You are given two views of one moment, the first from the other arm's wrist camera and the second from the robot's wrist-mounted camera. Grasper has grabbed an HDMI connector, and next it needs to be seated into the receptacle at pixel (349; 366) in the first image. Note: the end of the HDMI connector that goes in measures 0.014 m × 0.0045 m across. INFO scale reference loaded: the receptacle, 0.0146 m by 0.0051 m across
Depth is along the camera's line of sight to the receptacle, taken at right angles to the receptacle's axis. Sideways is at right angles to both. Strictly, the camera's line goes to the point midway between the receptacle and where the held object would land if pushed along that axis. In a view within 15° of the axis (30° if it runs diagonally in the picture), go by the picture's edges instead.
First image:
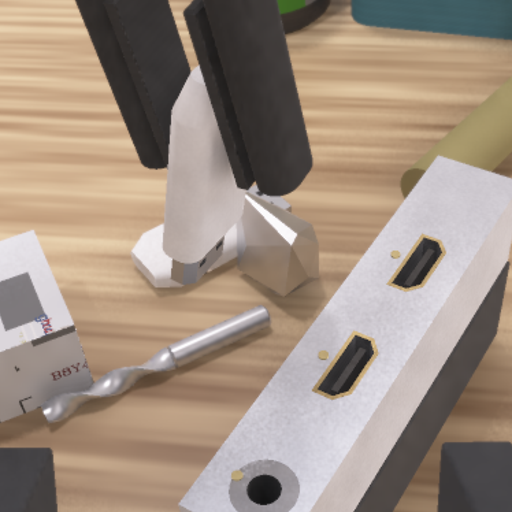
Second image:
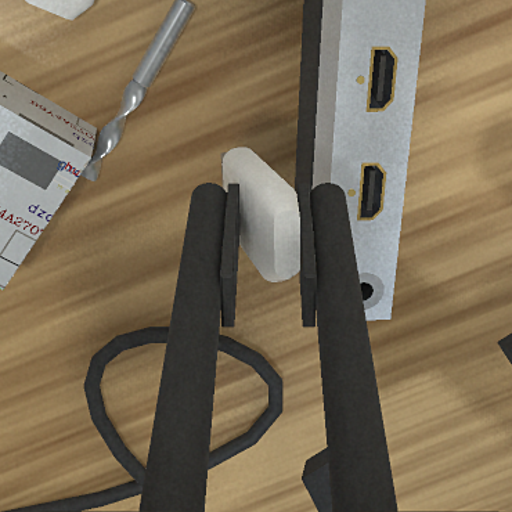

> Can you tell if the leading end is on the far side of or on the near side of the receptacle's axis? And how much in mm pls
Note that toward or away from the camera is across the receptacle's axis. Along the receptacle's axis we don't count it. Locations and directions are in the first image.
26.0 mm to the far side
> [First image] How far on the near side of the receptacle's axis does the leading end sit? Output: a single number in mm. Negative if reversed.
-26.0
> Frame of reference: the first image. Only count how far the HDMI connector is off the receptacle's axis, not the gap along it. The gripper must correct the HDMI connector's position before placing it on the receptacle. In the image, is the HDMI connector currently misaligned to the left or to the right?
To the left
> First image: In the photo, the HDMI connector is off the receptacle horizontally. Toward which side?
The left side
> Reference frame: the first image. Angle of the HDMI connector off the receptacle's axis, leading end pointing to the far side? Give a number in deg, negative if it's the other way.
0
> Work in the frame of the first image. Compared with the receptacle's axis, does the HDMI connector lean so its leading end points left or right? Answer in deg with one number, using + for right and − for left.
-11
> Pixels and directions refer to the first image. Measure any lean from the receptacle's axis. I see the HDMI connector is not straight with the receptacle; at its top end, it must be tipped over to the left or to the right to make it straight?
It must be tipped to the left.
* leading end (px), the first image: (199, 264)
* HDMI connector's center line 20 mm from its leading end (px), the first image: (208, 186)
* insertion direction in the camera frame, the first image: [0.06, 0.64, 0.76]
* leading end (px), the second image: (230, 179)
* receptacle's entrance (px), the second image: (371, 191)
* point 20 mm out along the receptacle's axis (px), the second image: (391, 226)
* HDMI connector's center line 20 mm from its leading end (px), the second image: (252, 204)
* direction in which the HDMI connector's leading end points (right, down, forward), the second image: [-0.28, -0.31, 0.91]
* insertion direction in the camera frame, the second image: [-0.12, -0.42, 0.90]
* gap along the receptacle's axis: 3.9 mm
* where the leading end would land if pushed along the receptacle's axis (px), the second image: (229, 173)
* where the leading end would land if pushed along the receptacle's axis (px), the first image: (201, 277)
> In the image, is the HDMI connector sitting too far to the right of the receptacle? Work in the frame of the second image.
No
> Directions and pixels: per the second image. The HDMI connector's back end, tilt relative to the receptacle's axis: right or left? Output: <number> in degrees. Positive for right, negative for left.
11
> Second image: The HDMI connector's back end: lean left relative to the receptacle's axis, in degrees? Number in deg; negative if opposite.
-11
